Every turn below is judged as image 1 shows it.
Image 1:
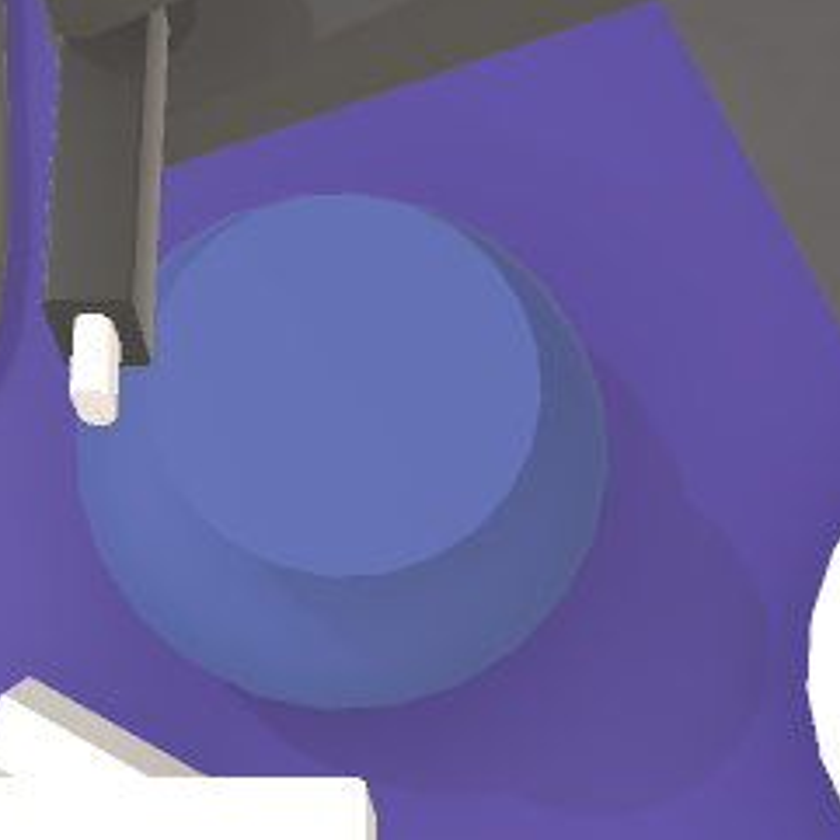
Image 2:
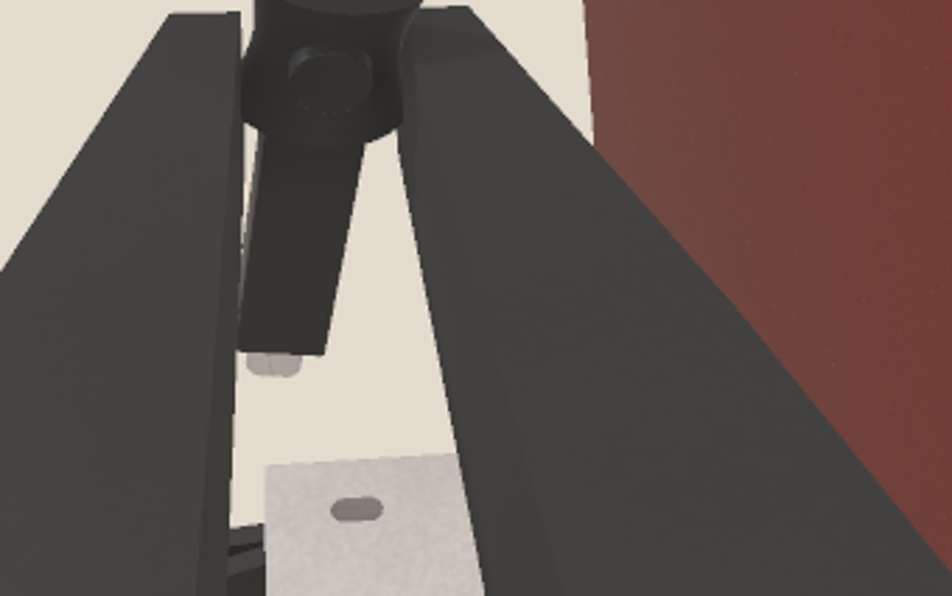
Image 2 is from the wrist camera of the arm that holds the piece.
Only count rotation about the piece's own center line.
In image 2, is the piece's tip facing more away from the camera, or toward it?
Away
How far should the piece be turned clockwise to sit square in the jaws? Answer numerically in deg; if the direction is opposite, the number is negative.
0
